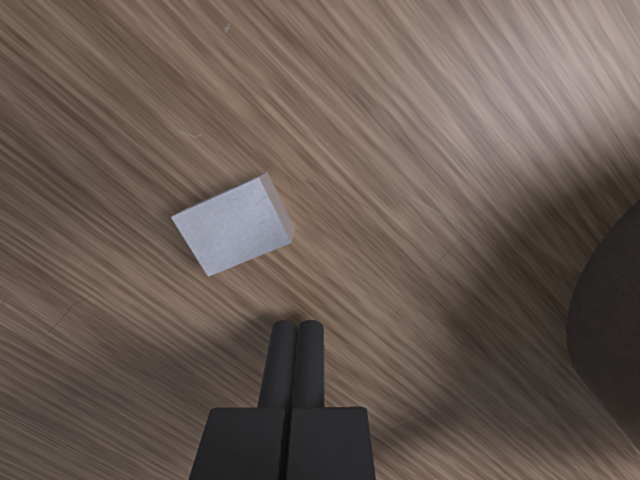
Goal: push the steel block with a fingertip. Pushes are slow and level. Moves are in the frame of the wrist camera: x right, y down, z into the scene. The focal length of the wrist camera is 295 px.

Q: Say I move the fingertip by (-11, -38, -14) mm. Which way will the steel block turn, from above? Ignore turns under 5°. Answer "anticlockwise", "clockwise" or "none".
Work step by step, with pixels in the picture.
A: The push goes from (298, 333) to (261, 228).
In the picture, it goes mostly up.
The center of mass is at (237, 223).
The push's line passes right of the center of mass.
Pushing up, right of the center of mass, turns it counterclockwise.
Answer: anticlockwise
